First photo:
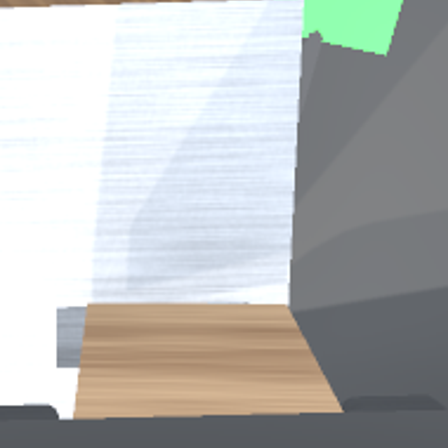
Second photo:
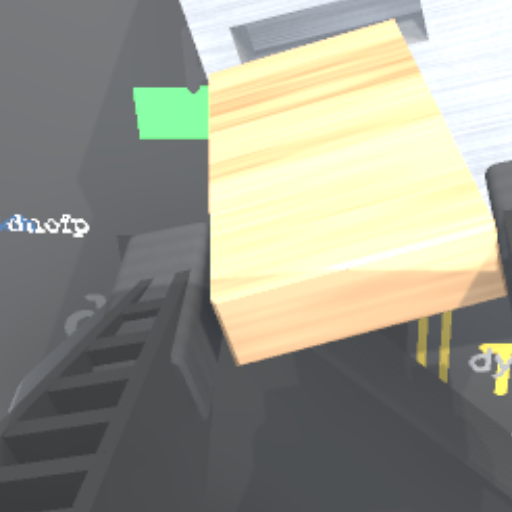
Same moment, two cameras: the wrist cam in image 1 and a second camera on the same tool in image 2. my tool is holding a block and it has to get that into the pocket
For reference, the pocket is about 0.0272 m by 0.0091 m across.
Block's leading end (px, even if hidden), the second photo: (308, 72)
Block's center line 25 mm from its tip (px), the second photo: (327, 153)

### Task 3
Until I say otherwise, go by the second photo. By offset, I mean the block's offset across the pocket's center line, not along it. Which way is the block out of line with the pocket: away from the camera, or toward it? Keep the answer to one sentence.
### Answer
It is out of line away from the camera.

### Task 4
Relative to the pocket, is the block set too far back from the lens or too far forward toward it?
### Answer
Too far back from the lens, 3.1 mm.
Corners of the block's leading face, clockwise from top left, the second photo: (213, 74), (391, 21), (402, 70), (229, 121)
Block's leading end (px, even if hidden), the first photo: (184, 331)
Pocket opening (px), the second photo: (328, 33)
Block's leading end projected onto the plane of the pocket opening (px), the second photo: (310, 52)
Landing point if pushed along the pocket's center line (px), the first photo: (175, 320)
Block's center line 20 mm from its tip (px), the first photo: (192, 379)

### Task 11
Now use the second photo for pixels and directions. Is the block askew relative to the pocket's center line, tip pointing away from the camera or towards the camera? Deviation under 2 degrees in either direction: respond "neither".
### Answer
Away

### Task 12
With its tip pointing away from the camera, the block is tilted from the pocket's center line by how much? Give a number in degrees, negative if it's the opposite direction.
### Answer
5
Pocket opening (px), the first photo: (151, 335)

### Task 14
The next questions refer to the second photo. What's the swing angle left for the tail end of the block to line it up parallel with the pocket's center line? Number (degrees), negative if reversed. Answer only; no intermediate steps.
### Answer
7

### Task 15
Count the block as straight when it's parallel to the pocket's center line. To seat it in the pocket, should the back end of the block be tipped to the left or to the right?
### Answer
left
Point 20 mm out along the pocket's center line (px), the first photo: (178, 376)
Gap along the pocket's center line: 6.5 mm
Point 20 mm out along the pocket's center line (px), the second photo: (324, 99)
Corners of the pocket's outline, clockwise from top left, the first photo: (56, 307), (248, 302), (245, 363), (57, 368)

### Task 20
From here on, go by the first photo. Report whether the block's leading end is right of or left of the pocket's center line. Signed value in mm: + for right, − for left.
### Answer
3.2

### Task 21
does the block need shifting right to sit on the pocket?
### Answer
no
